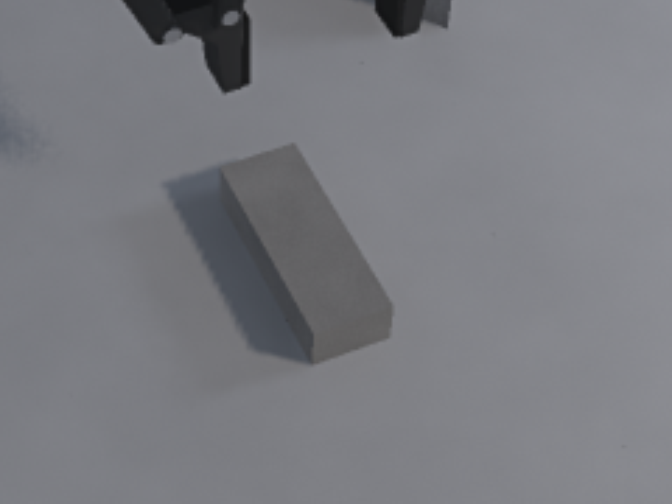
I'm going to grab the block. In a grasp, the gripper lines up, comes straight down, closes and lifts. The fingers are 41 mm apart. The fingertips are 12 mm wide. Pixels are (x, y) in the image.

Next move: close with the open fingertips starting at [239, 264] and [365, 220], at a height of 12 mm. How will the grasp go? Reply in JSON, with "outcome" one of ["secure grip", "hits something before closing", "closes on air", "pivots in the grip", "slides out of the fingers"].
{"outcome": "secure grip"}
